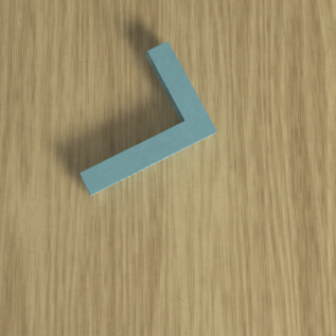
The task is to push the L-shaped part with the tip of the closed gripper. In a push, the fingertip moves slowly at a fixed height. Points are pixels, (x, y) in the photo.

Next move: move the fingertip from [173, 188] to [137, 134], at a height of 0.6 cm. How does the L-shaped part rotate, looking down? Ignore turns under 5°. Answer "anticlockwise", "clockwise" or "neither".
clockwise
